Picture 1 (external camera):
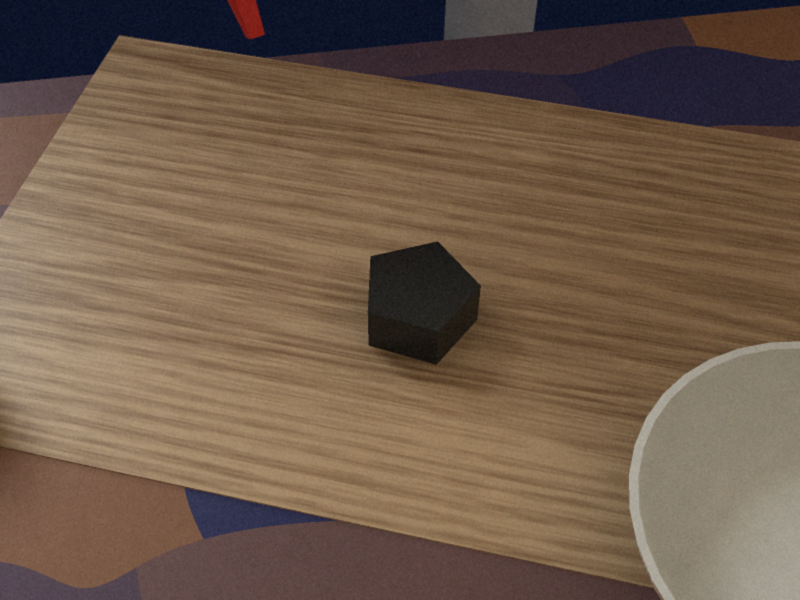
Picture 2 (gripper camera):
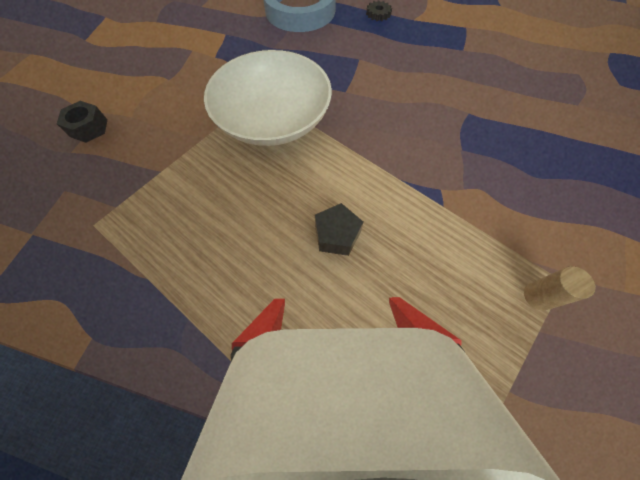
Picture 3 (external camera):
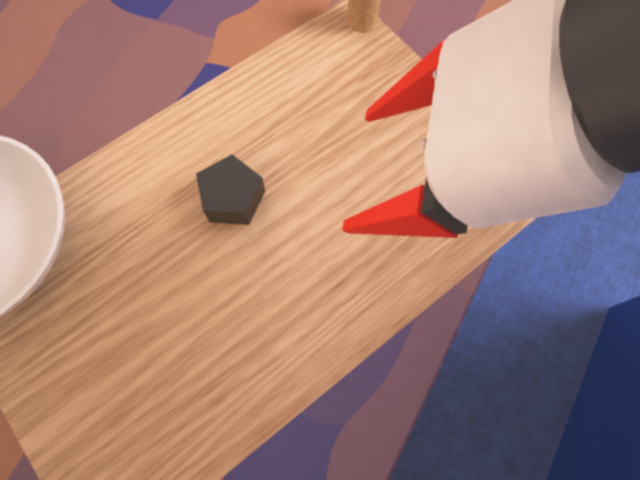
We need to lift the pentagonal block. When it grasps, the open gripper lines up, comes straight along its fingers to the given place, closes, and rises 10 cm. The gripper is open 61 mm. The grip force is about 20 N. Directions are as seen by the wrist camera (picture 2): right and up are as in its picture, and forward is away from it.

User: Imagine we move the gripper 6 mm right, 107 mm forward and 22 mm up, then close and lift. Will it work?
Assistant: No

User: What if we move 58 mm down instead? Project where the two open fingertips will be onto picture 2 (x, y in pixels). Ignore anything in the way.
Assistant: (285, 400) and (389, 399)

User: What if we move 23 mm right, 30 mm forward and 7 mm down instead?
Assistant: (322, 302) and (411, 301)

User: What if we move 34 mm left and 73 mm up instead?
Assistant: (226, 176) and (330, 175)

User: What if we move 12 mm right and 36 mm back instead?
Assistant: (302, 317) and (433, 315)
